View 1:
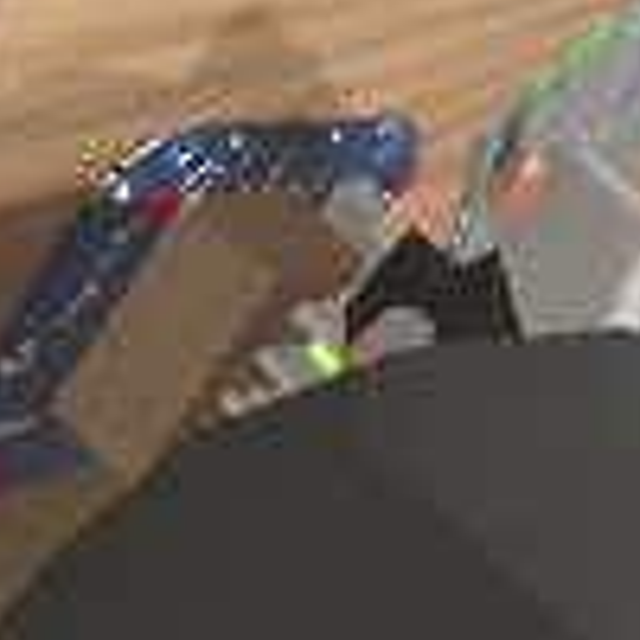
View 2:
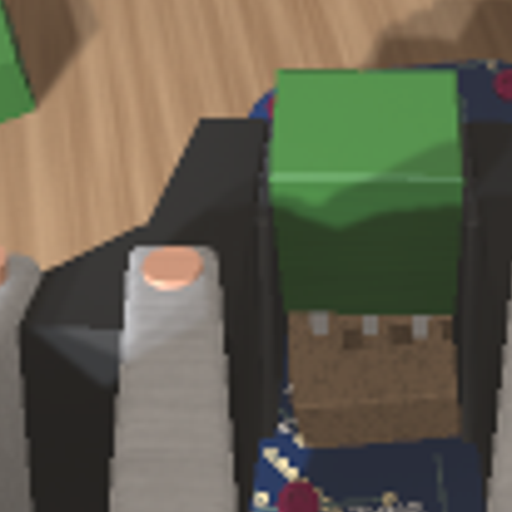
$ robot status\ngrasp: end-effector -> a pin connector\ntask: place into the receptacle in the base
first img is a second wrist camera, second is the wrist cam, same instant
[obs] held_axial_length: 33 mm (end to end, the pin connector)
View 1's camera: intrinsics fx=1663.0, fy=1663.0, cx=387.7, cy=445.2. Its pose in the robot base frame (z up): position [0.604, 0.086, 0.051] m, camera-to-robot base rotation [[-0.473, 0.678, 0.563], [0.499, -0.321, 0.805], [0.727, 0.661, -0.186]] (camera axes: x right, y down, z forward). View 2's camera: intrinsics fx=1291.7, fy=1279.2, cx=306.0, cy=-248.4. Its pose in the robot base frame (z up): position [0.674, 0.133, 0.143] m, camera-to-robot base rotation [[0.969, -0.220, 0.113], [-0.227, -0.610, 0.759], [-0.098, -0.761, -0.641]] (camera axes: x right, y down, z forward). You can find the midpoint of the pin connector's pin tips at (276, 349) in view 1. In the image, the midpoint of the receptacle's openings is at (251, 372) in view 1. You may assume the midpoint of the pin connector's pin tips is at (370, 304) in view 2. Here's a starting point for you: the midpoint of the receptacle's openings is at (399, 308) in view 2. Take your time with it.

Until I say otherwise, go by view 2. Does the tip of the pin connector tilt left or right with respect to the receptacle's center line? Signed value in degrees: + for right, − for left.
-3.3
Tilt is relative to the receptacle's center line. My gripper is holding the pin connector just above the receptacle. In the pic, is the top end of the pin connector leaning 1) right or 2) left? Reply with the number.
1
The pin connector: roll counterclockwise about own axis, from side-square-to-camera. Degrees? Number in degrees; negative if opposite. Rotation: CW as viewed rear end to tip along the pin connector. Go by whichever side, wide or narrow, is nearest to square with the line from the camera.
-1.3
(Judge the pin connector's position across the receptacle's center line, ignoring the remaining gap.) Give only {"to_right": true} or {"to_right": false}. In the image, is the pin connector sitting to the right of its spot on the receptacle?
{"to_right": false}
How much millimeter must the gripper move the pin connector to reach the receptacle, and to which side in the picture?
2.9 mm to the right
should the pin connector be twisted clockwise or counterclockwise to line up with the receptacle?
counterclockwise
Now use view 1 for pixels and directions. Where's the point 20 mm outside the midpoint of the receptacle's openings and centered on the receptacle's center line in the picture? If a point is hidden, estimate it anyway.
(423, 529)
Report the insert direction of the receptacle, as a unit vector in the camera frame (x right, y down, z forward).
[-0.73, -0.66, 0.19]
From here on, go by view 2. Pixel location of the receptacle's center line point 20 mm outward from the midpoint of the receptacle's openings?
(387, 206)
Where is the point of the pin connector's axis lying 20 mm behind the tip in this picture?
(368, 200)
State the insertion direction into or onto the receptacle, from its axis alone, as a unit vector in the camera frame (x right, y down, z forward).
[0.10, 0.76, 0.64]
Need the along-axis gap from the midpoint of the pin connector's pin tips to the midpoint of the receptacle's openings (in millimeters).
0.5 mm
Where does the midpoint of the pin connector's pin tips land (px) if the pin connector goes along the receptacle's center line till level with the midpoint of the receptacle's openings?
(370, 306)
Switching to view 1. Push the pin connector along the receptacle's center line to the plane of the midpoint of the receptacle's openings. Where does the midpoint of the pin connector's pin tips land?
(272, 345)
